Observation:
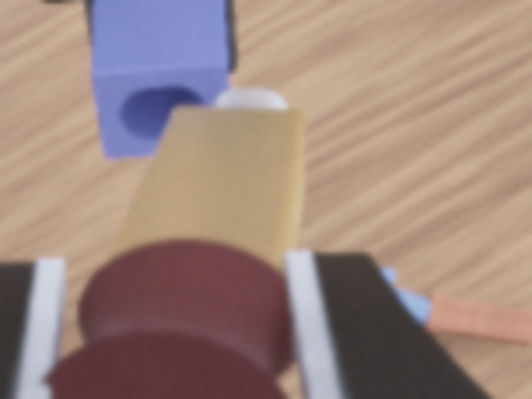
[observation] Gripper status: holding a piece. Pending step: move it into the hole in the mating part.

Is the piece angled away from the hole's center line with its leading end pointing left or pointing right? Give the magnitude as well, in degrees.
7° right
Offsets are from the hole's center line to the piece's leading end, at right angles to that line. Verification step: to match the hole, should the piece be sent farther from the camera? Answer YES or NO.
YES
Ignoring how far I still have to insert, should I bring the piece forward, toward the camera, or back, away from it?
I should bring it back.
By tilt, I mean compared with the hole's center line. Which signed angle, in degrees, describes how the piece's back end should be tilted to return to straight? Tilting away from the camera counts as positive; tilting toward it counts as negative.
+23°
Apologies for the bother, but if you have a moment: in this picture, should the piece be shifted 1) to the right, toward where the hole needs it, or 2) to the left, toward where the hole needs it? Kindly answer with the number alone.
2
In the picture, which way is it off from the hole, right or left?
right
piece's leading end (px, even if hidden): (249, 116)
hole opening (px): (163, 113)
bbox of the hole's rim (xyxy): [119, 85, 207, 140]
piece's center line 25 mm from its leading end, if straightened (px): (261, 257)
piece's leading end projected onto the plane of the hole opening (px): (248, 102)
